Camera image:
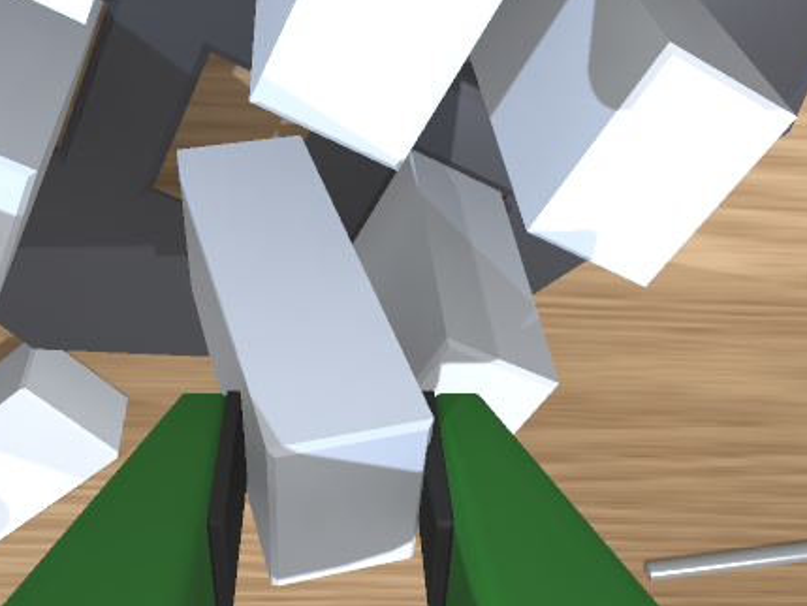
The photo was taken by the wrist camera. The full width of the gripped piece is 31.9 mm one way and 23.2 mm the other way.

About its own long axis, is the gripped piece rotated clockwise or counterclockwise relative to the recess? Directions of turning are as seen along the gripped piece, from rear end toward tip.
counterclockwise
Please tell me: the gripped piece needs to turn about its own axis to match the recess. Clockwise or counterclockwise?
clockwise
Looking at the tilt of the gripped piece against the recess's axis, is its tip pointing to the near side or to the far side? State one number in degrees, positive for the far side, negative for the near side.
-2
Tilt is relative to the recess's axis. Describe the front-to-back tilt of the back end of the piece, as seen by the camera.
Leaning away from the camera
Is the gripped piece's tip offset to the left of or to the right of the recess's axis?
right
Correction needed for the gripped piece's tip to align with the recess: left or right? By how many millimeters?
left, 2 mm
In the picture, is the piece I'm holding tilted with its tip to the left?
Yes
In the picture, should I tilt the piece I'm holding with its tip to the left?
No
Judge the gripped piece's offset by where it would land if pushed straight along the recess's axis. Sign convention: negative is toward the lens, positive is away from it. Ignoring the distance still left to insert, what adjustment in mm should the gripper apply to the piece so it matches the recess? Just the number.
-2
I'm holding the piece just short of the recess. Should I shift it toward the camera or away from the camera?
I should shift it toward the camera.
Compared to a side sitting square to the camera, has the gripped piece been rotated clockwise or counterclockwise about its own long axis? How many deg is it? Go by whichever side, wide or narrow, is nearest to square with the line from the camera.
clockwise, 14°
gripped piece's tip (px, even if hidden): (242, 213)
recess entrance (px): (235, 153)
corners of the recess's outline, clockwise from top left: (209, 55), (324, 110), (256, 238), (151, 194)
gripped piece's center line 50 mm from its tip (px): (303, 385)
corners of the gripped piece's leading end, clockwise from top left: (181, 151), (294, 137), (295, 266), (195, 281)
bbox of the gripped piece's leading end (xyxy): [181, 137, 295, 281]
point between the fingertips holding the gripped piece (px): (330, 435)
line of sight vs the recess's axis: 28°
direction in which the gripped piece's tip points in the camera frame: [-0.26, -0.72, 0.64]
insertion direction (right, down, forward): [-0.03, -0.70, 0.71]
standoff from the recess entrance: 20 mm
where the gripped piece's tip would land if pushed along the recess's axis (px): (245, 162)
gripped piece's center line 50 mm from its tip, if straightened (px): (230, 378)
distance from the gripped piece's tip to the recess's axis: 3 mm
